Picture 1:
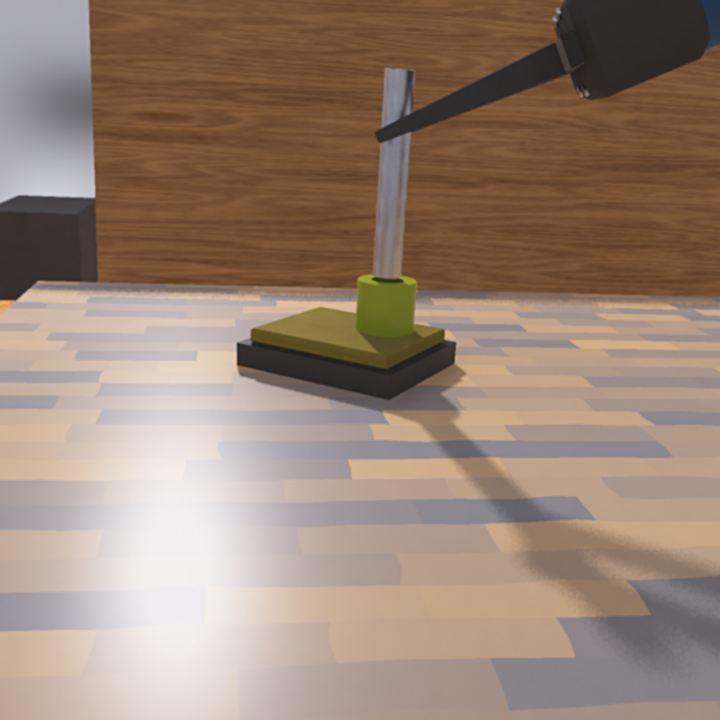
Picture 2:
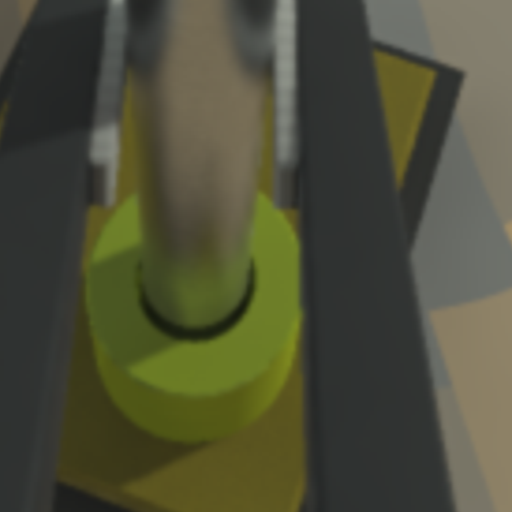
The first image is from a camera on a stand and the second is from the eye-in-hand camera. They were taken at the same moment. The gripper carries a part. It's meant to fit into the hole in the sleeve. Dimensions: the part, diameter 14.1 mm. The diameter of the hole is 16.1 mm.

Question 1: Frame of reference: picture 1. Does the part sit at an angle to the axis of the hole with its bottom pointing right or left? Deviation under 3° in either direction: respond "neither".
neither
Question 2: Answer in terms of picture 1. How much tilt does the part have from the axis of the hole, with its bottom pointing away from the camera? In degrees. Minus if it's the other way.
0
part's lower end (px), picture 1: (386, 275)
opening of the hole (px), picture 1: (387, 279)
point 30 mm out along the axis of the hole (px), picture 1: (391, 218)
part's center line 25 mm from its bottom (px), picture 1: (390, 224)
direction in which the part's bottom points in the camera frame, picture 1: [-0.06, 0.96, 0.28]
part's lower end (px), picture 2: (195, 271)
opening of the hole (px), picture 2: (195, 279)
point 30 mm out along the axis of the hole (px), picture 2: (196, 199)
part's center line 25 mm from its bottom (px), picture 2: (197, 205)
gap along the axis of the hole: 2.0 mm
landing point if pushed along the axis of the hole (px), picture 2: (195, 276)
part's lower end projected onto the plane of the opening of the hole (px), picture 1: (386, 279)
